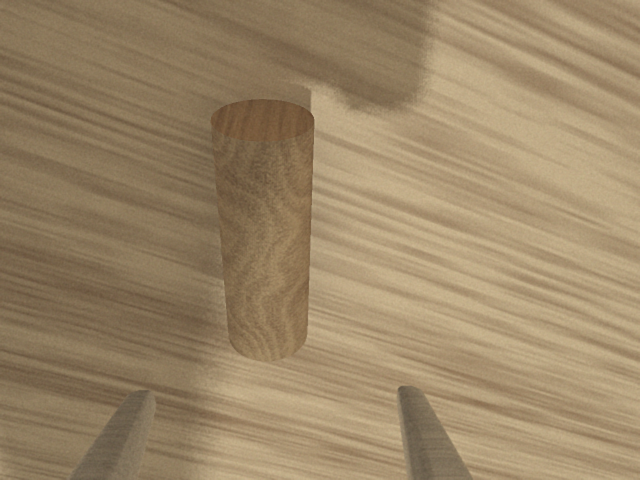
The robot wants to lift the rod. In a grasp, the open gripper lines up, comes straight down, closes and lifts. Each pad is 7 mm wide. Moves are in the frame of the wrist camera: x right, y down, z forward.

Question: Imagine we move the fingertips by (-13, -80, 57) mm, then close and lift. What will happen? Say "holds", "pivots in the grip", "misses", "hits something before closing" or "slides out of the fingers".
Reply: misses
